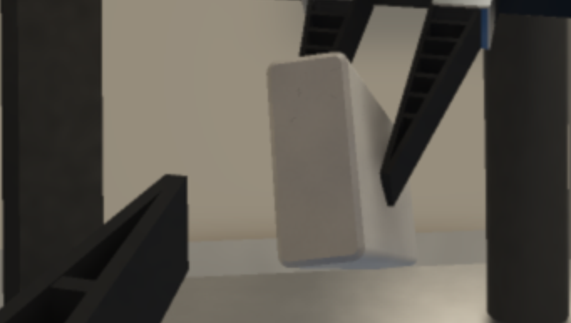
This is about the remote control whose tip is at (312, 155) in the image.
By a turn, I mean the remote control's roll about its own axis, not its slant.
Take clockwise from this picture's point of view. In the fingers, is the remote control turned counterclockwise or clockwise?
Counterclockwise

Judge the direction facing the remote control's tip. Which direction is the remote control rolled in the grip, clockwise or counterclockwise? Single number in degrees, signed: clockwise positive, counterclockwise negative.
-14

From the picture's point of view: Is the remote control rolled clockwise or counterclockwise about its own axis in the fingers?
Counterclockwise

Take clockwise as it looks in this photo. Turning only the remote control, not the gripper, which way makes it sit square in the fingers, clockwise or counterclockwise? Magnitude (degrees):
Clockwise, 14°
